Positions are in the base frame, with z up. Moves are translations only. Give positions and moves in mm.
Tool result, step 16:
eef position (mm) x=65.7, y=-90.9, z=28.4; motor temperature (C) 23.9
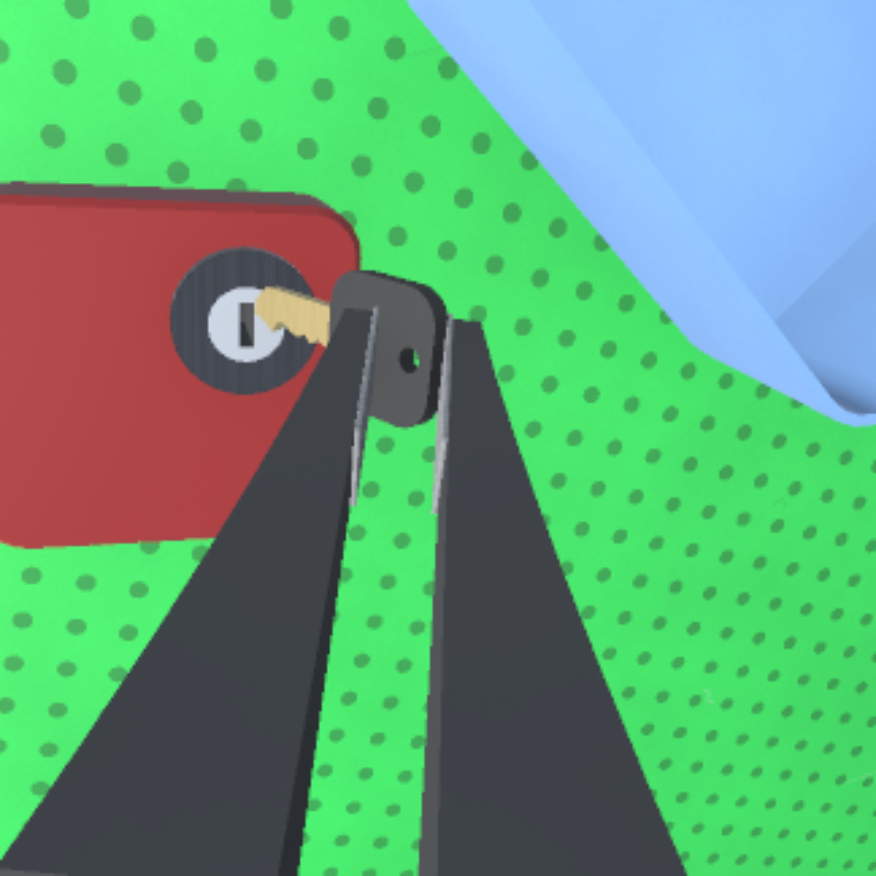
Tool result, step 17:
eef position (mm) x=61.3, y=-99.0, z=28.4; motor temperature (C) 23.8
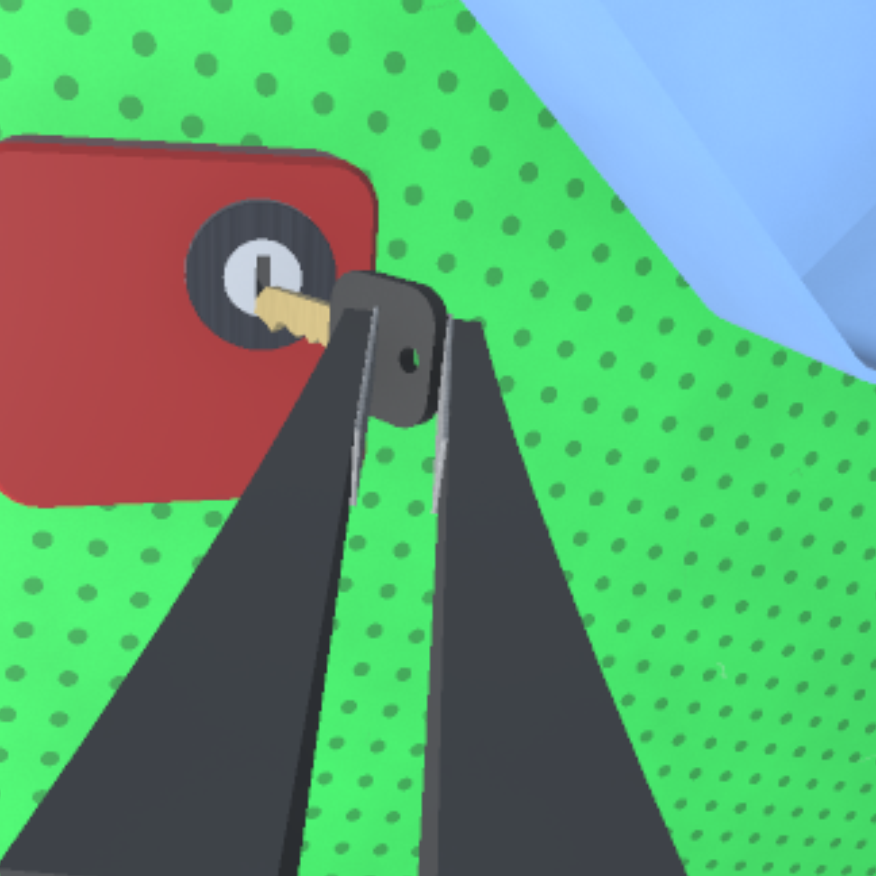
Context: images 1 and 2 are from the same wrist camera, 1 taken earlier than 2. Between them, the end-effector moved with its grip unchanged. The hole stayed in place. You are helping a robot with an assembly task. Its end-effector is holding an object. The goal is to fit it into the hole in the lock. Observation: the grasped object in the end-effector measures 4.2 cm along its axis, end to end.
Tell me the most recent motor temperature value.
23.8 C

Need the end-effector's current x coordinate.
61.3 mm
